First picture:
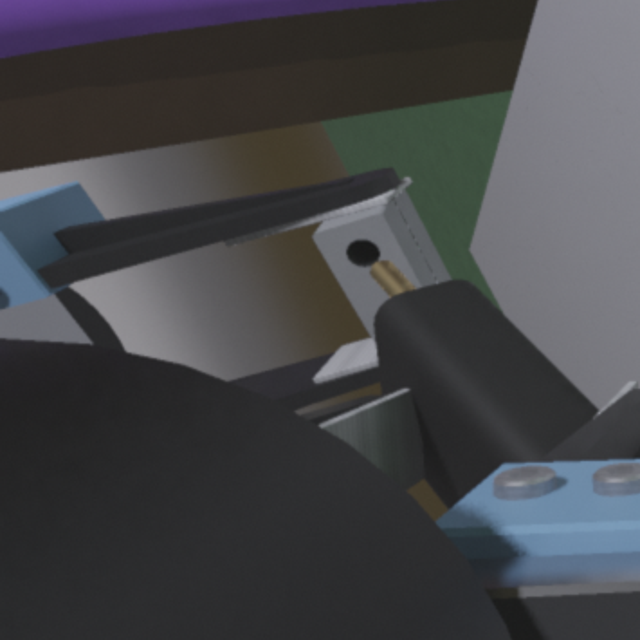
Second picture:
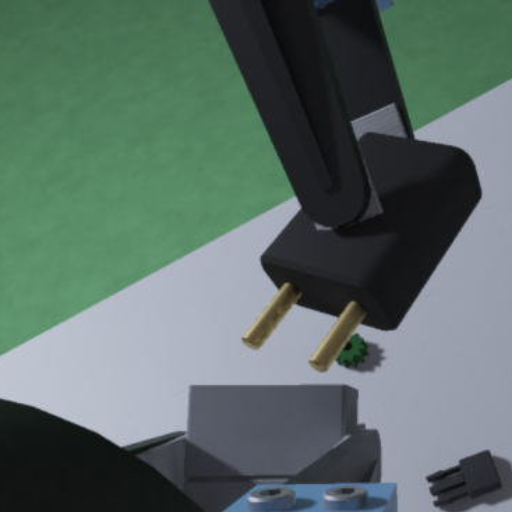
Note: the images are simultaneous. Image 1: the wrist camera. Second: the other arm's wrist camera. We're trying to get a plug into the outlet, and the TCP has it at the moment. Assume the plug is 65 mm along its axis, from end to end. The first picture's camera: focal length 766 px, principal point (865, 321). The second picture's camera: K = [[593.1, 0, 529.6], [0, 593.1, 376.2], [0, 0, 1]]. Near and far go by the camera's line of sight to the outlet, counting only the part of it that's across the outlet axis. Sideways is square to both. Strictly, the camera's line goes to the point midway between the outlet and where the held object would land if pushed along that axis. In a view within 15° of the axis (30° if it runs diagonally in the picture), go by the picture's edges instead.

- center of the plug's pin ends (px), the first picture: (385, 308)
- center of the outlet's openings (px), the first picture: (387, 295)
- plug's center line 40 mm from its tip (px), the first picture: (492, 430)
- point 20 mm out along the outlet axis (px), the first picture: (376, 329)
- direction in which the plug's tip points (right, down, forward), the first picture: [-0.73, -0.54, 0.42]
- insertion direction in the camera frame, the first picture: [-0.43, -0.34, 0.84]
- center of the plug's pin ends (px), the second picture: (282, 356)
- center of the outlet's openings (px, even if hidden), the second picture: (278, 387)
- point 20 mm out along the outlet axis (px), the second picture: (281, 297)
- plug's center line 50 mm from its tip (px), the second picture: (395, 202)
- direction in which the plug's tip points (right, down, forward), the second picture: [-0.40, 0.80, -0.45]
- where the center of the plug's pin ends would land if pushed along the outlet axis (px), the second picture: (280, 387)
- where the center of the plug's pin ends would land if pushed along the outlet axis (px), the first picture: (388, 297)

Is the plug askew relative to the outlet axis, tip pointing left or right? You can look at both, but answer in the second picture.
left

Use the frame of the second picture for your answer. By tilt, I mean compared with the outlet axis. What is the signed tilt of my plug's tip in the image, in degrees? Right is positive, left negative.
-30.8°

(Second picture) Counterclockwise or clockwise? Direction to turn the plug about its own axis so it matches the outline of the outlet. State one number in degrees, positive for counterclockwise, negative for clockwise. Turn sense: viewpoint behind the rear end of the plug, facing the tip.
17.9

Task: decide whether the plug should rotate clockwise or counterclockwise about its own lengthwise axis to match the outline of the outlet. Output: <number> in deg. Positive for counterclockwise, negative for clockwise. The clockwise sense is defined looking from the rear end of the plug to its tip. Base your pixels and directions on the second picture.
17.9

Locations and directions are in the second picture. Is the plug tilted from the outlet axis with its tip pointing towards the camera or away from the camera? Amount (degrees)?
towards, 11.1 deg

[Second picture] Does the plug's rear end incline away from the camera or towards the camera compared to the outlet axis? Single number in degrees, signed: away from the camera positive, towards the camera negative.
11.1

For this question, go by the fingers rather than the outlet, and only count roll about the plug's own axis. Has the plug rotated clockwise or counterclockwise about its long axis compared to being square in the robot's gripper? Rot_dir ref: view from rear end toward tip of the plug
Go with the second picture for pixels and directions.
clockwise
